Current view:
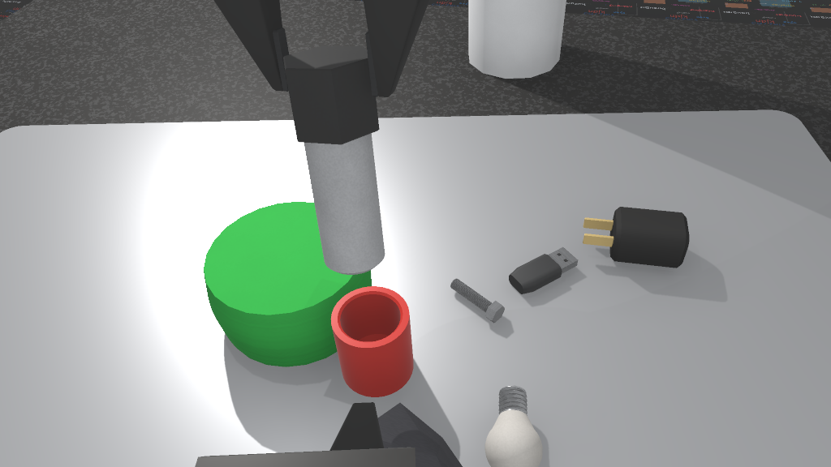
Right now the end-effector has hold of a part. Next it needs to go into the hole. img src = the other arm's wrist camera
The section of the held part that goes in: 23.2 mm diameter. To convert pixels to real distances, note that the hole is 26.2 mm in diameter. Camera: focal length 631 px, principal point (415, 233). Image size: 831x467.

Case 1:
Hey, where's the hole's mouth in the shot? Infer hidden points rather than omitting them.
(370, 315)
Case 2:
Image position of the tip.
(355, 260)
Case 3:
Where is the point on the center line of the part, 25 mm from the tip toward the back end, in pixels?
(347, 202)
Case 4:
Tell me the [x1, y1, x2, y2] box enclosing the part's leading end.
[330, 247, 380, 274]
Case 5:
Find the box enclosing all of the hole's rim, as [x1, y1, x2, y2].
[339, 292, 400, 340]
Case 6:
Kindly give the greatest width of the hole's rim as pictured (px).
61
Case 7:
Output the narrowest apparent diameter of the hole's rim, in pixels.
47
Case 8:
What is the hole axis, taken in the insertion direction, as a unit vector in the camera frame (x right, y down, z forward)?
[0.05, 0.72, 0.69]
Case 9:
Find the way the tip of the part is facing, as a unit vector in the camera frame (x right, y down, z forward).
[0.07, 0.86, 0.51]
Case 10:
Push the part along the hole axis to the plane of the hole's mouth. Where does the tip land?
(365, 324)
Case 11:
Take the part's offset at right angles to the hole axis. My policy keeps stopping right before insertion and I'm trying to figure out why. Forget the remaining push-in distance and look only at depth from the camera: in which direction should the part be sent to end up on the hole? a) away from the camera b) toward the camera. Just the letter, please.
a
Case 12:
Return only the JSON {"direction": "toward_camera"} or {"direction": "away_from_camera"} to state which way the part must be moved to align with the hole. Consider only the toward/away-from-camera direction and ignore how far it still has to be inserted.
{"direction": "away_from_camera"}
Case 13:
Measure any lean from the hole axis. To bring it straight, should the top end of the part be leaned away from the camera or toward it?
Lean it 13 degrees toward the camera.
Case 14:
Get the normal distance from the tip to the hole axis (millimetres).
5
